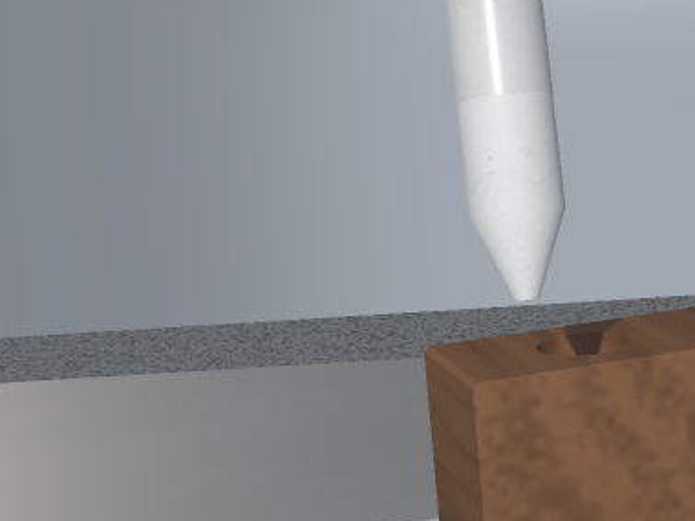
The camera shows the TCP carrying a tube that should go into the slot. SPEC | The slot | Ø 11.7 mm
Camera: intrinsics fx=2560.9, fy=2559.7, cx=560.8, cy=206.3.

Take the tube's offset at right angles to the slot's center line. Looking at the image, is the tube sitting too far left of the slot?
Yes

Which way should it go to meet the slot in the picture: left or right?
Right

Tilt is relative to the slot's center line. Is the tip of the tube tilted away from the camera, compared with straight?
No

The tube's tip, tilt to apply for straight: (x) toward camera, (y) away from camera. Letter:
y

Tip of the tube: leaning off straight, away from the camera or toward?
Toward

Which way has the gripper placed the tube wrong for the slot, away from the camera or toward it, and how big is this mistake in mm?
Toward the camera, 26.5 mm.

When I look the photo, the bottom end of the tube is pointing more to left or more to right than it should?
right

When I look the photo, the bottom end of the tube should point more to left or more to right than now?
left

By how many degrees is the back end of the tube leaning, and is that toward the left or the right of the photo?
2°, toward the left.
